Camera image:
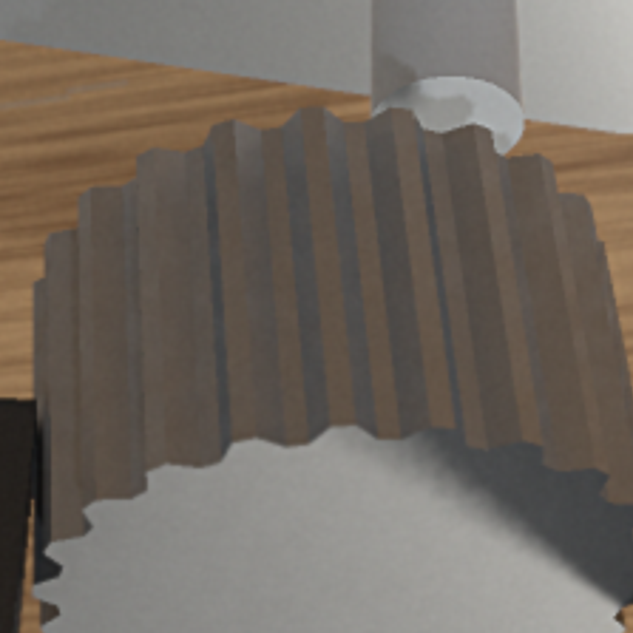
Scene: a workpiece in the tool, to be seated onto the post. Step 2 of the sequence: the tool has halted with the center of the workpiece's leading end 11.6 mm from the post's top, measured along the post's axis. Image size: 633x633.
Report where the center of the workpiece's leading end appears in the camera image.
(317, 291)

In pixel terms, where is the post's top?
(447, 125)

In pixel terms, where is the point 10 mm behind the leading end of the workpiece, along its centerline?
(333, 462)

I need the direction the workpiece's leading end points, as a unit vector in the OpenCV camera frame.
[-0.02, -0.81, 0.59]

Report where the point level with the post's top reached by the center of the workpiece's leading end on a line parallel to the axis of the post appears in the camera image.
(319, 110)

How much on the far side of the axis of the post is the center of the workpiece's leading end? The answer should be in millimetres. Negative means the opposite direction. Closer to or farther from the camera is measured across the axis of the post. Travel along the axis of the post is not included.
-1

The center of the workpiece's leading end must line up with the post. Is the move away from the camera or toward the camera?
Away

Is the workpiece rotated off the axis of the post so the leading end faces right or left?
Left

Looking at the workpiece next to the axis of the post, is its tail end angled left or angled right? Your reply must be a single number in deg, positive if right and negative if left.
5
